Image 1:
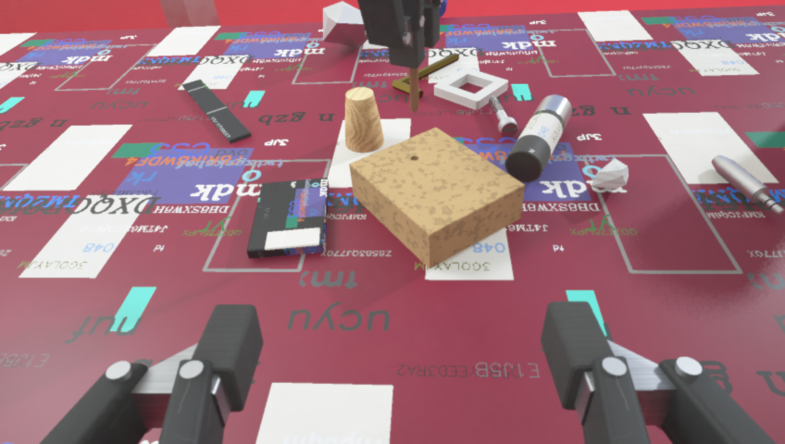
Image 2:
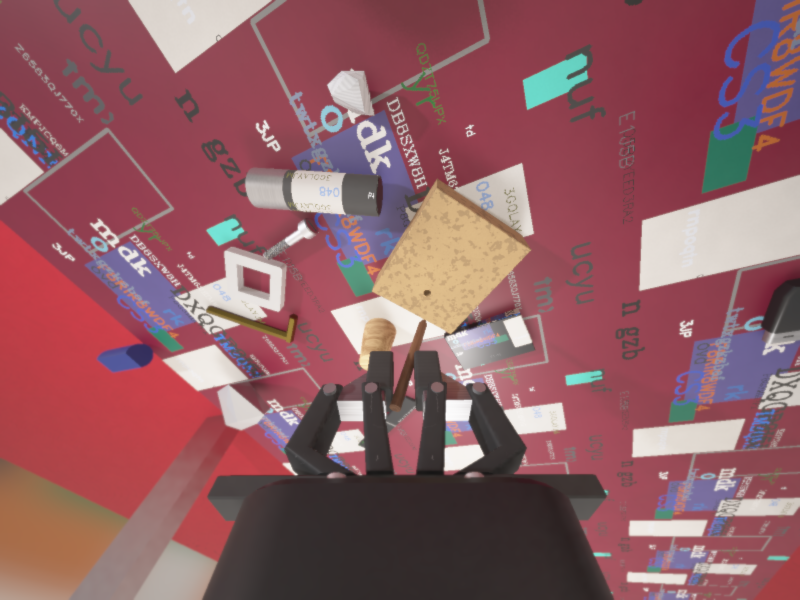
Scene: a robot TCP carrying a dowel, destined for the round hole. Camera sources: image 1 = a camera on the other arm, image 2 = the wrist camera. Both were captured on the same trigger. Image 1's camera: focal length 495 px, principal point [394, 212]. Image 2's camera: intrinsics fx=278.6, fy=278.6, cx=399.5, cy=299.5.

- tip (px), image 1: [414, 111]
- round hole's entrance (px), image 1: [414, 158]
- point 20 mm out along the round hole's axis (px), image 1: [413, 125]
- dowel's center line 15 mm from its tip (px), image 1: [413, 81]
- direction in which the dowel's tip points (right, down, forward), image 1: [0.03, 0.86, 0.51]
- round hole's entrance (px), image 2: [427, 293]
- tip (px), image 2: [424, 321]
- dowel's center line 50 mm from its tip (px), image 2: [396, 405]
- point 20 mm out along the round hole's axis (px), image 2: [425, 312]
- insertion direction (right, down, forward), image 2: [0.12, -0.56, 0.82]
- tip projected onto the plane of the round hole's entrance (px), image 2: [426, 292]
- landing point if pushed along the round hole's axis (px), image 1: [416, 157]
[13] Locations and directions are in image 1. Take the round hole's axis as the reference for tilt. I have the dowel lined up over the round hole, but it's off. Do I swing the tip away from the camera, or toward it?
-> Away from the camera.
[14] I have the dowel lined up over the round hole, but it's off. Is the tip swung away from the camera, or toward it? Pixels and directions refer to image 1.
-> Toward the camera.
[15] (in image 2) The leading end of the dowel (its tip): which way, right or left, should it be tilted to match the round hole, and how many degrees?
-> Left, 9°
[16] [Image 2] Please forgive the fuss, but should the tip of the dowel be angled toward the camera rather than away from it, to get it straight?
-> No
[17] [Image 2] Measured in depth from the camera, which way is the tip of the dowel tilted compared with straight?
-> Toward the camera
